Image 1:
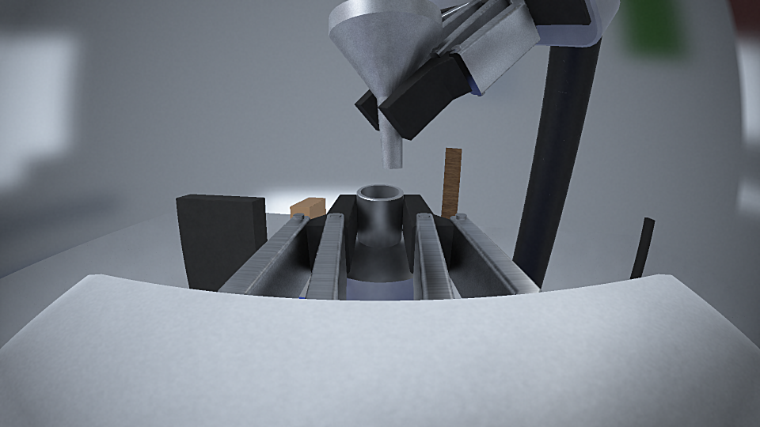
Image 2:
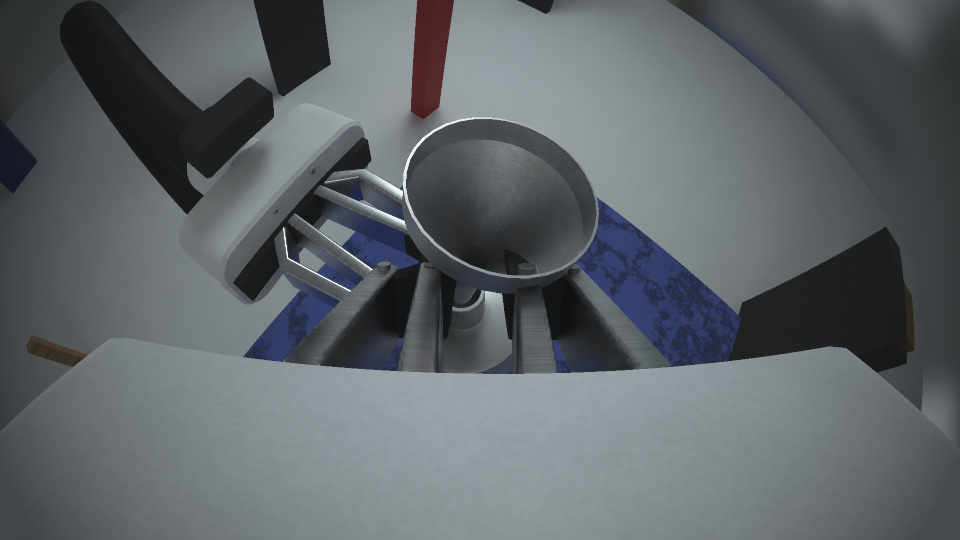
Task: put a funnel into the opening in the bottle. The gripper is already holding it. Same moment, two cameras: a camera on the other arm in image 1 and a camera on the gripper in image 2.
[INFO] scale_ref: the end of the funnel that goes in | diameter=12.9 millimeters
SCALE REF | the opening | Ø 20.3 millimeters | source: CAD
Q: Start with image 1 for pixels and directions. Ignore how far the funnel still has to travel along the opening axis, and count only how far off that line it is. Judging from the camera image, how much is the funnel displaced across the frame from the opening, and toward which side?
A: 6.2 mm toward the right
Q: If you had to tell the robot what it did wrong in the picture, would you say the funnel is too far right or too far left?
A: I'd say it's too far right.
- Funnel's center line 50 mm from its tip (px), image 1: [388, 73]
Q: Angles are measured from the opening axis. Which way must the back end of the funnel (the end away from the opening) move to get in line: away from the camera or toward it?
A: Toward it
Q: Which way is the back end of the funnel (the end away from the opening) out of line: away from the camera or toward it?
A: Away from the camera
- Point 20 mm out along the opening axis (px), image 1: [380, 153]
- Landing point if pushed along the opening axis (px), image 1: [392, 189]
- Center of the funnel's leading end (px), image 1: [392, 168]
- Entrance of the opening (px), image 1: [380, 191]
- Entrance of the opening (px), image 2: [461, 289]
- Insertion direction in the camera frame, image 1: [-0.01, 0.91, 0.41]
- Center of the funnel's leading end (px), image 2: [461, 293]
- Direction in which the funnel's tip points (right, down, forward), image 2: [-0.20, 0.43, 0.88]
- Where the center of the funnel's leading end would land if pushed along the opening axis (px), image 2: [462, 303]
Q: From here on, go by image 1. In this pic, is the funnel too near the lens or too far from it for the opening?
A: Too far
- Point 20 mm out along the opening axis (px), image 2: [459, 271]
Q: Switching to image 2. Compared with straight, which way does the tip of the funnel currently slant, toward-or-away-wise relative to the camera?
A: Away from the camera
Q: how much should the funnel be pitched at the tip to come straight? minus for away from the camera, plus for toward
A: +3°
